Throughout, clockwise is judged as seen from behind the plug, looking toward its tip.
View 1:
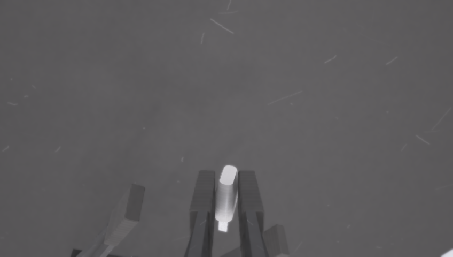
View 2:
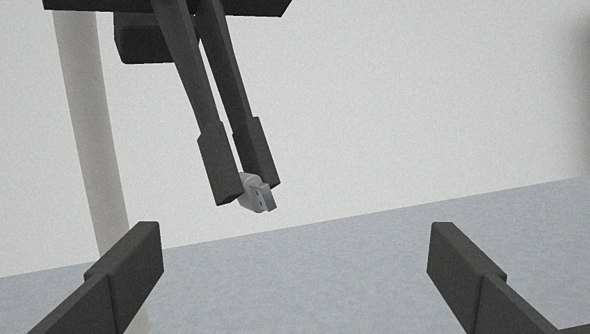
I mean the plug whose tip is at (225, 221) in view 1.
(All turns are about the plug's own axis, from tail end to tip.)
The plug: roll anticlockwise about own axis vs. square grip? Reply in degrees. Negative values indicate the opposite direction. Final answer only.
-13
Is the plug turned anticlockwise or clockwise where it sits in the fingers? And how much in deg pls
13° clockwise
